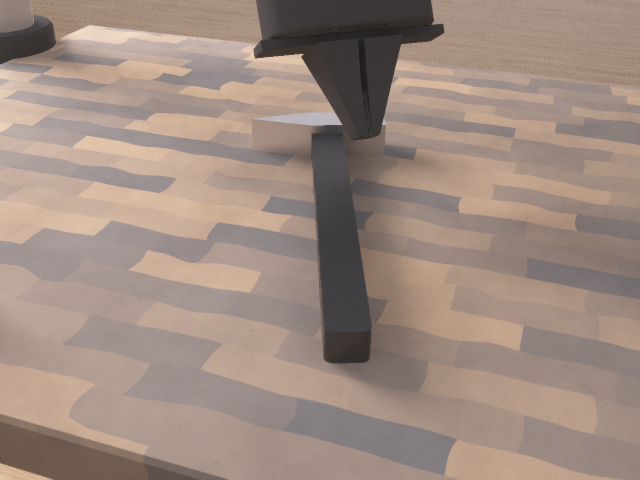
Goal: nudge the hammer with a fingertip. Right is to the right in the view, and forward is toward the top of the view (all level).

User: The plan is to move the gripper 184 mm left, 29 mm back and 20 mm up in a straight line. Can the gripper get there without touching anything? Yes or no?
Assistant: Yes
